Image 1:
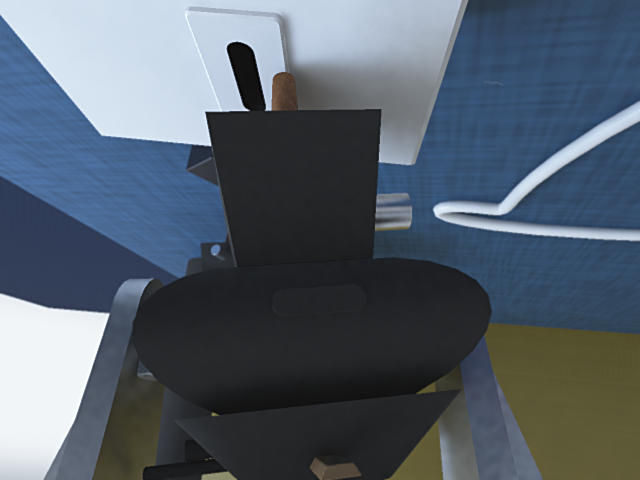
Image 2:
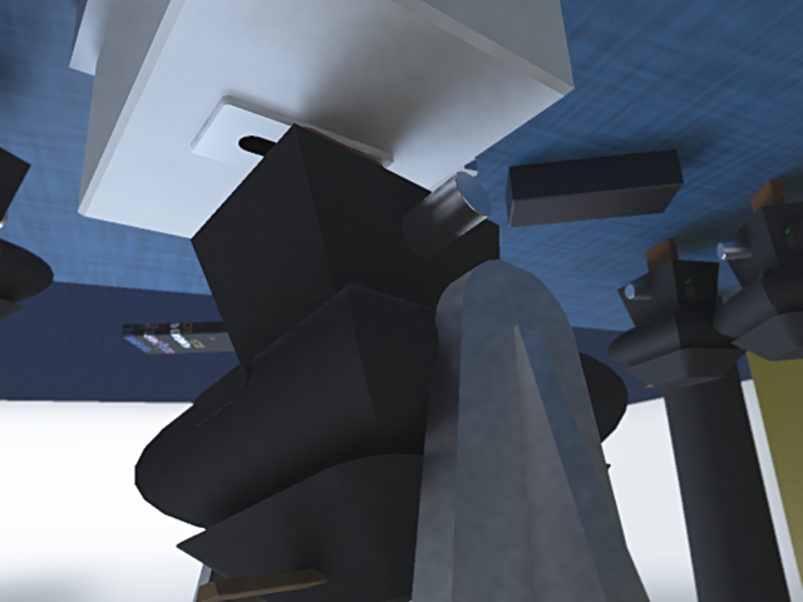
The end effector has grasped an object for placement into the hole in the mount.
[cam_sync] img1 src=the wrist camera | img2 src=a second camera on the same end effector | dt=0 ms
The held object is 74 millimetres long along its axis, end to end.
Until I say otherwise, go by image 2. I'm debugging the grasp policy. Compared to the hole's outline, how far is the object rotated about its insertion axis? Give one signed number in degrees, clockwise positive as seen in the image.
8°
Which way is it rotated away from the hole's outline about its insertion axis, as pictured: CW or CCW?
CW
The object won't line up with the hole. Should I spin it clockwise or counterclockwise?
Spin it 8° counterclockwise.
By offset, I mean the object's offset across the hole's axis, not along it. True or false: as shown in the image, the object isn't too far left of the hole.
True
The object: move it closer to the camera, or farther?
Farther
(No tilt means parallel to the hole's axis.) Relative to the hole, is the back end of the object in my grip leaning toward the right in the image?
Yes
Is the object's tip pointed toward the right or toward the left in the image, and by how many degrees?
Toward the left, 7°
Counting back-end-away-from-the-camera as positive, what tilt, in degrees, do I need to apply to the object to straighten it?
11 degrees
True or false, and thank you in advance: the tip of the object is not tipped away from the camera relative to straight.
False
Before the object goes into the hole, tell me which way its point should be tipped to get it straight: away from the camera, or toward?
Toward
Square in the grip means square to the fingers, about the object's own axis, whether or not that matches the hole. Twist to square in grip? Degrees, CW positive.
-9°
